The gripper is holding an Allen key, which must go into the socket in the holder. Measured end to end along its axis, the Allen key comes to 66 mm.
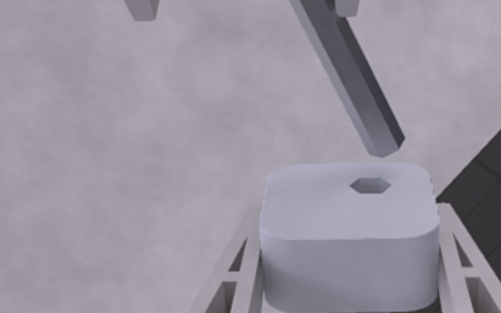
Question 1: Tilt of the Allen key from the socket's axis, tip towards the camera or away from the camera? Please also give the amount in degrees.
4° away

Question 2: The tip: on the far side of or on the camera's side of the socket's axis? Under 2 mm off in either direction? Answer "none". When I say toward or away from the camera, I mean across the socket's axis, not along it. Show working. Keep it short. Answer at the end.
Tip at (388, 148), socket at (370, 185)
Gap along the axis ≈ 5.7 mm
Pushed straight in, it lands at (388, 173)
Its miss has a component of 12.2 px away from the camera
Scale that way ≈ 1.99 px/mm
Offset = 12.2 / 1.99 = 6.1 mm
Answer: far side

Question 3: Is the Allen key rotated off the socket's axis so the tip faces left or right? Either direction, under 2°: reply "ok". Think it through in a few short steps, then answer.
Tip at (388, 148)
30 mm back along its center line: (324, 23)
If it were straight, that would be at (388, 6)
The difference has a component of 63.7 px left
At about 5.13 px/mm, that's 63.7 / 5.13 = 12.4 mm
Its tail end leans asin(12.4 / 30) = 24° that way, so its tip points right
Answer: right

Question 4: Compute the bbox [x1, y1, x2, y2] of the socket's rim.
[350, 177, 390, 193]

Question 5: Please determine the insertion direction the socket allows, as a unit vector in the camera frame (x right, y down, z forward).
[0.02, 0.91, 0.40]

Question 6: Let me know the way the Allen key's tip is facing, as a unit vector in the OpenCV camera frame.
[0.44, 0.80, 0.41]
